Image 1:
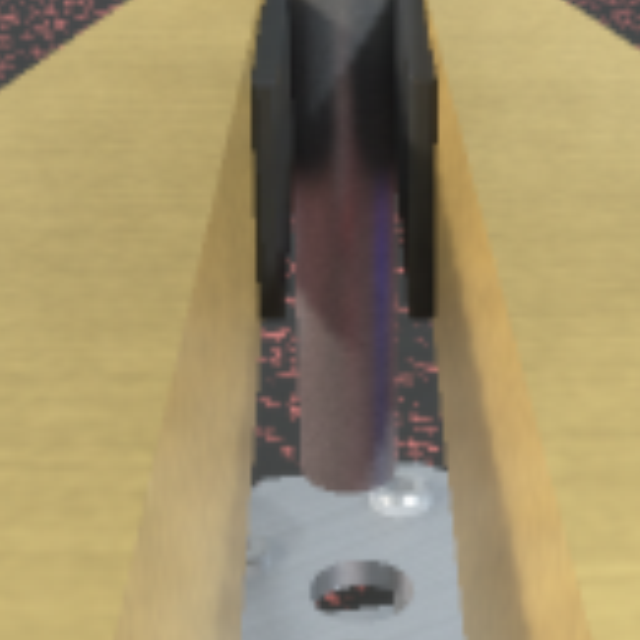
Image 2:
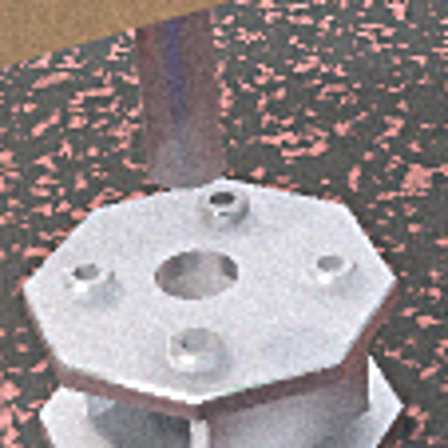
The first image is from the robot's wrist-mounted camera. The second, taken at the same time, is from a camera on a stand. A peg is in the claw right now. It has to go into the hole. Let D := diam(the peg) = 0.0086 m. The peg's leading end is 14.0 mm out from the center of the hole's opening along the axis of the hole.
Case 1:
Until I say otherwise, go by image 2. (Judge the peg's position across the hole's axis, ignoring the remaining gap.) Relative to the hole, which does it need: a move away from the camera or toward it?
toward
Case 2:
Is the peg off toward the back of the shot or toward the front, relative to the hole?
Toward the back
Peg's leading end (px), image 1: [349, 466]
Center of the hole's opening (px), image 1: [361, 590]
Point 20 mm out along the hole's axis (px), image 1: [359, 408]
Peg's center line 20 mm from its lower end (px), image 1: [346, 264]
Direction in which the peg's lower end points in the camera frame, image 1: [0.00, 0.94, 0.33]
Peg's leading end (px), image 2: [186, 168]
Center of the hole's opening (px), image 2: [196, 274]
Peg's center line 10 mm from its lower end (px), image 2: [179, 92]
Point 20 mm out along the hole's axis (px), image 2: [183, 127]
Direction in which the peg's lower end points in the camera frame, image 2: [0.00, 0.82, 0.57]
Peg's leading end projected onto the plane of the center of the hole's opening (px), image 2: [195, 269]
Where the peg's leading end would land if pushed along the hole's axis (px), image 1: [351, 591]
